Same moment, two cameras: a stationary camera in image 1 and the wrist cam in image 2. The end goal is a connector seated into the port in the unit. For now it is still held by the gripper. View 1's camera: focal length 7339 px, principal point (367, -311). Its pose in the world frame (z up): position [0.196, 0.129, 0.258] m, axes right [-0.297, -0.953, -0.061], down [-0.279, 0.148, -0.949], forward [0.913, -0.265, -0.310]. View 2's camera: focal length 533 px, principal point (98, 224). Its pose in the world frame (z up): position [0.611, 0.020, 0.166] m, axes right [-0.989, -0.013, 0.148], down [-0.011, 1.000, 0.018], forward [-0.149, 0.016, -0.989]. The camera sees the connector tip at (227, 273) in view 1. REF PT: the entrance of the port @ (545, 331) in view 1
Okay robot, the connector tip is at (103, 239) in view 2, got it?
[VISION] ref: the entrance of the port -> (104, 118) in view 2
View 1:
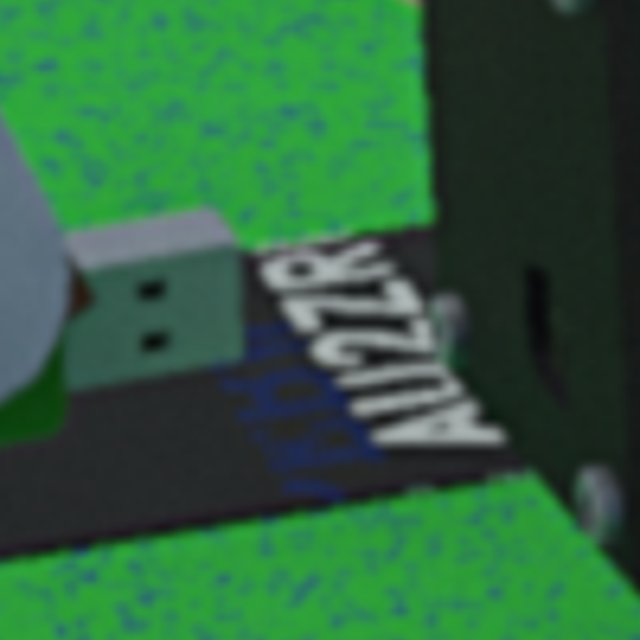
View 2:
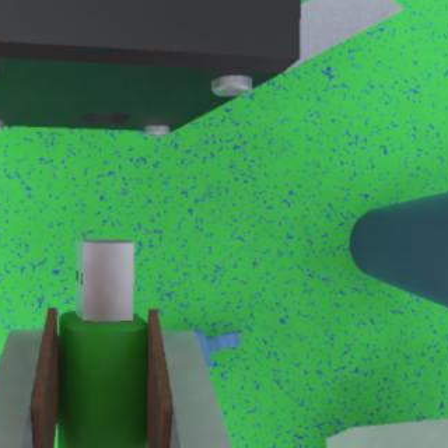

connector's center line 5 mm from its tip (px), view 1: (148, 288)
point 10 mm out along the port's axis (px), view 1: (392, 359)
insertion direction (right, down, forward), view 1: [0.95, -0.15, 0.27]
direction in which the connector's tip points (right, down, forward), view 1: [0.95, -0.15, 0.27]
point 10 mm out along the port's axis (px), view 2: (103, 178)
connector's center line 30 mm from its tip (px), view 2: (101, 434)
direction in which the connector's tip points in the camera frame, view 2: [0.01, -1.00, -0.02]
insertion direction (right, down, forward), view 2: [0.01, -1.00, -0.02]
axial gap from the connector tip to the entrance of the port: 19.8 mm
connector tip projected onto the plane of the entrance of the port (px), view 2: (104, 109)
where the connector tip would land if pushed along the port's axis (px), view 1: (533, 219)

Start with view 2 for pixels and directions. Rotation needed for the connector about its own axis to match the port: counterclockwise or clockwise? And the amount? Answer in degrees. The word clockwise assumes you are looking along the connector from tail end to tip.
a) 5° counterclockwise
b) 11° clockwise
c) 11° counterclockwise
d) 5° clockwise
a

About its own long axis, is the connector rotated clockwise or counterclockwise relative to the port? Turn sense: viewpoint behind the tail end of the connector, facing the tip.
clockwise

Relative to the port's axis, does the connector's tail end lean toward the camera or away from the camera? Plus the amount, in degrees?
0°

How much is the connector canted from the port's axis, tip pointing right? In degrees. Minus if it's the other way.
0

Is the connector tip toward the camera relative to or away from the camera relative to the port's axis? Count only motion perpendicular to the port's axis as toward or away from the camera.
toward

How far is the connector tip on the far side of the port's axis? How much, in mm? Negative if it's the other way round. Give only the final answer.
-7.2
